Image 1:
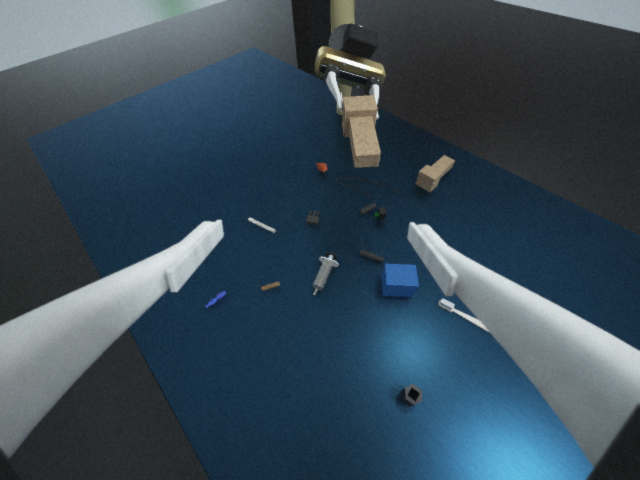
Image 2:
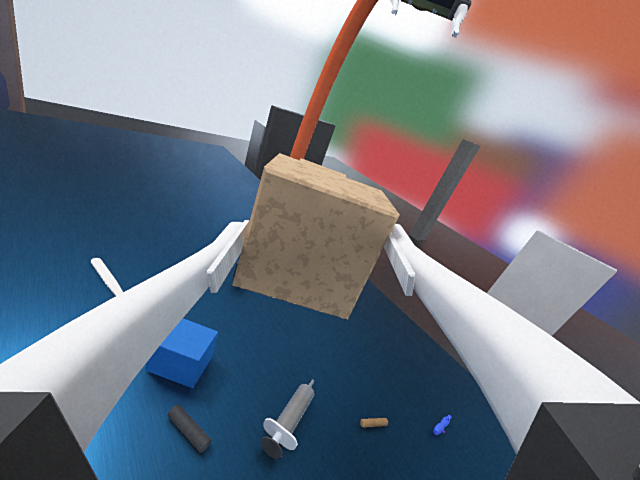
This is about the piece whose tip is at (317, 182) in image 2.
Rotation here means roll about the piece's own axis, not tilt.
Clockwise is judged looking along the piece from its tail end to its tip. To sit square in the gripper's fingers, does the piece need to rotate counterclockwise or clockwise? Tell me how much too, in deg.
Counterclockwise, 19.1°
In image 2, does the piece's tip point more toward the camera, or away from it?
Away
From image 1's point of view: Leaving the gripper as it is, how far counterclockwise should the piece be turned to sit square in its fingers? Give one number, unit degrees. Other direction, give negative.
-19.1
